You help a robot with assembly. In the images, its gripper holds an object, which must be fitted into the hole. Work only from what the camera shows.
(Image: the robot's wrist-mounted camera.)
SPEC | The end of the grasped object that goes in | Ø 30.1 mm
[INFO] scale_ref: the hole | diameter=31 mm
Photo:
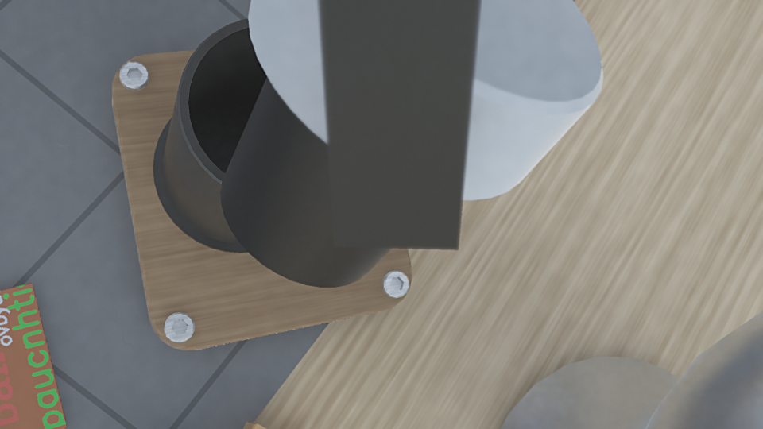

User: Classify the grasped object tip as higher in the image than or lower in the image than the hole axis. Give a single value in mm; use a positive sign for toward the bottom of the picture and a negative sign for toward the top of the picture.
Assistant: 22.2
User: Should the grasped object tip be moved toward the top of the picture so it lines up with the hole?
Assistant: Yes
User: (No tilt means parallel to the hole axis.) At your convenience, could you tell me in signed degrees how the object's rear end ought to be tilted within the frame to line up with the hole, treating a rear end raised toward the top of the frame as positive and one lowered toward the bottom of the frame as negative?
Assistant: -28°
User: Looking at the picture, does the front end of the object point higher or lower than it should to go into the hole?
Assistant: lower
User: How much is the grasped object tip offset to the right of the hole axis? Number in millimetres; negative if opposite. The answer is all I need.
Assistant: 1.6
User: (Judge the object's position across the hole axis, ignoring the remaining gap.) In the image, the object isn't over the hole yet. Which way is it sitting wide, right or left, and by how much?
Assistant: Right, 1.6 mm
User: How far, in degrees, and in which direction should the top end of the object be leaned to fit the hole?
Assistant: 13° to the left
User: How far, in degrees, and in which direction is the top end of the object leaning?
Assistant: 13° to the right
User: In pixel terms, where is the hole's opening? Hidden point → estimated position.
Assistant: [277, 107]
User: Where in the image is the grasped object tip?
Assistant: [303, 214]
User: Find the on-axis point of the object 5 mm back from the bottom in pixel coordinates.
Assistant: [317, 194]
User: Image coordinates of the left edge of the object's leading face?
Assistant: [220, 196]
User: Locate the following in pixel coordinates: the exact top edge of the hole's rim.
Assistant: [279, 26]
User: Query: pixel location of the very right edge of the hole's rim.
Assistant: [361, 116]
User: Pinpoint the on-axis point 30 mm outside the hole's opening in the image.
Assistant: [317, 43]
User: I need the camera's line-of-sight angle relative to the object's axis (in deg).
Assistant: 47
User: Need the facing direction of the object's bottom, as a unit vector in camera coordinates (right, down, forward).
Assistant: [-0.48, 0.61, 0.63]
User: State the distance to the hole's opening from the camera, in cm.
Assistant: 14.7 cm
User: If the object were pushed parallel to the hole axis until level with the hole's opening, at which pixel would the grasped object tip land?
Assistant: [283, 231]
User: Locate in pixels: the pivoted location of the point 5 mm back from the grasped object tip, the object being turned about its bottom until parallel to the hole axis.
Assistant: [310, 208]
